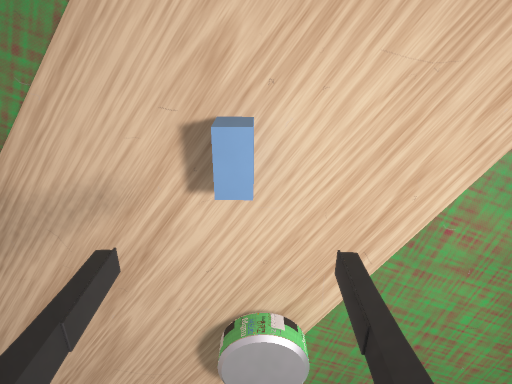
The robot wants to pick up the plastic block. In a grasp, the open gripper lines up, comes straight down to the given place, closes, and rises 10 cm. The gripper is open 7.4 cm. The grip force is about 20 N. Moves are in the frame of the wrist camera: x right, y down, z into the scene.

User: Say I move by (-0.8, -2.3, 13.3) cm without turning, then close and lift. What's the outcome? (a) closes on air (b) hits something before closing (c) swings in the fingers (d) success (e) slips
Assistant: d

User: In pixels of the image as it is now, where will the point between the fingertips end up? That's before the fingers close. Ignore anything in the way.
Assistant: (232, 192)

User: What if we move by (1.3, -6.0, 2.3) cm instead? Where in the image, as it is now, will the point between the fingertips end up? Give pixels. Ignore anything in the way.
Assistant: (262, 102)

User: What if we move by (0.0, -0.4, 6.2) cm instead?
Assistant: (237, 228)

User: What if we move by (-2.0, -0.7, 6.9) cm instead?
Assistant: (202, 221)

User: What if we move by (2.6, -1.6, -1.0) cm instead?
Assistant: (308, 215)

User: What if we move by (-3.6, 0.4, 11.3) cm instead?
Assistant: (189, 231)

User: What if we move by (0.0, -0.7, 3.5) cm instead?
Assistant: (233, 229)

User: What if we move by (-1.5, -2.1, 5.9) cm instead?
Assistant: (208, 196)

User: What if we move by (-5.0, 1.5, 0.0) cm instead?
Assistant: (79, 303)
